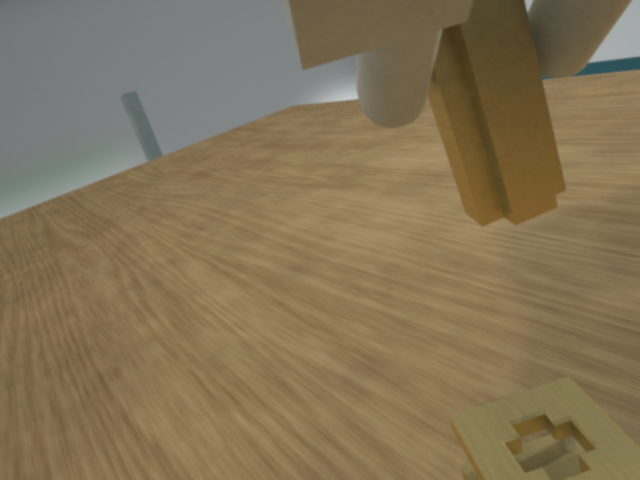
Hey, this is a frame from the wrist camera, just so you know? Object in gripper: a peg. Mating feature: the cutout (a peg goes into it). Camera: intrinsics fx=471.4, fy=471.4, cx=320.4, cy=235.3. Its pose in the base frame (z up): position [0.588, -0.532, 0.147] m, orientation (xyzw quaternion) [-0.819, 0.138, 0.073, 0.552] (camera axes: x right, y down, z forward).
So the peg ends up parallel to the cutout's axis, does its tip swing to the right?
No
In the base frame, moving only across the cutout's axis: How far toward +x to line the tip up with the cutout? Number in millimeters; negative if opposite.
1.1
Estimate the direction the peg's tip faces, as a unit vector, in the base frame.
[0.13, 0.00, -0.99]
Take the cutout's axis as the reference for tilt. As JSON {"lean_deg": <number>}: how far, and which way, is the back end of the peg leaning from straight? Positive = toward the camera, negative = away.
{"lean_deg": 3}
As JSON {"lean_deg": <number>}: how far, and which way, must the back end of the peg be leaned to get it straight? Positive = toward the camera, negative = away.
{"lean_deg": -3}
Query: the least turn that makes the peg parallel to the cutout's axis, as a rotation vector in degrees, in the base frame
[0, 7, 0]
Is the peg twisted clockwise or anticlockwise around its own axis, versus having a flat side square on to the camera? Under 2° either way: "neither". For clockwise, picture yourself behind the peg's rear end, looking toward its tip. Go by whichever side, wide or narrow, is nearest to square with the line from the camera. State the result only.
Anticlockwise
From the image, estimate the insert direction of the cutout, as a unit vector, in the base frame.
[0.00, 0.00, -1.00]
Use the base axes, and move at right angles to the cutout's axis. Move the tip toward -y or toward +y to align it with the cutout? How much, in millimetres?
-y, 0.2 mm
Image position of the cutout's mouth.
(548, 443)
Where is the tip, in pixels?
(513, 202)
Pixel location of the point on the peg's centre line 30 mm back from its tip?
(477, 67)
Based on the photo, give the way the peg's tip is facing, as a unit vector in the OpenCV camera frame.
[0.39, 0.84, 0.38]
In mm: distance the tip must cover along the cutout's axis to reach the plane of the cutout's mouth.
73.5 mm
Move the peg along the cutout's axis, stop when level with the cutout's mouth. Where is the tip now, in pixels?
(544, 444)
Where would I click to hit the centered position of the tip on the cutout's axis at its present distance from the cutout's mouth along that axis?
(518, 200)
